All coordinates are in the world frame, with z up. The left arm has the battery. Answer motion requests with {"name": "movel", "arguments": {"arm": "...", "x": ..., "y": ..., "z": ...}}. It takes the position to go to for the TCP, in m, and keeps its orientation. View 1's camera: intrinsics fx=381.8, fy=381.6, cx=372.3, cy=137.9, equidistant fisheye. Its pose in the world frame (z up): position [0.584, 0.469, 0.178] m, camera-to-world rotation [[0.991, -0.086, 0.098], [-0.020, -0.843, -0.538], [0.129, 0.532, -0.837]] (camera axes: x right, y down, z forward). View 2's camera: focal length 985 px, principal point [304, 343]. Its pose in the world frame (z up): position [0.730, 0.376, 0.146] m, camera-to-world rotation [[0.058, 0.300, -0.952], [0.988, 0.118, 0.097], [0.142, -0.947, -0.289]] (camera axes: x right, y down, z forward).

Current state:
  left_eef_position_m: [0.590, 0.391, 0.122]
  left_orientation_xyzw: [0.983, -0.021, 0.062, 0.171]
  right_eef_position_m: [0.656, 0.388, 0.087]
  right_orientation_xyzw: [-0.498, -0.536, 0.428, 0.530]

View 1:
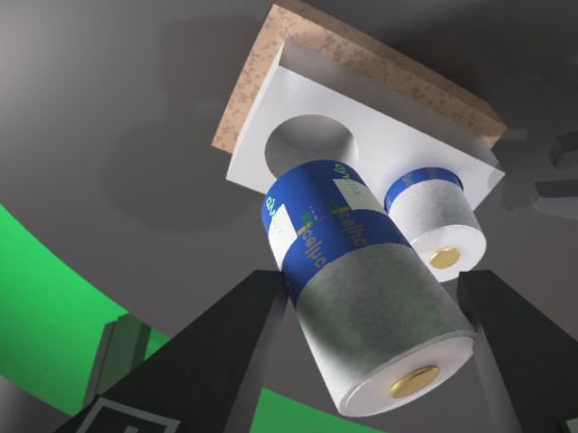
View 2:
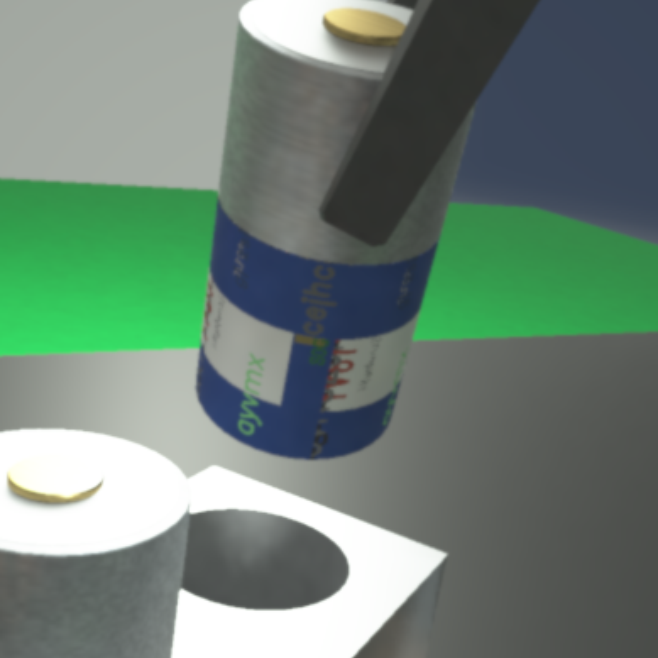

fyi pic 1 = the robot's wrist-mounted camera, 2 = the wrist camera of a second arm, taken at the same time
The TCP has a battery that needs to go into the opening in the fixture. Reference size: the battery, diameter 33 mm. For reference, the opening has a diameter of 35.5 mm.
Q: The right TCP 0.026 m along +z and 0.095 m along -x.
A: {"name": "movel", "arguments": {"arm": "right", "x": 0.561, "y": 0.388, "z": 0.113}}
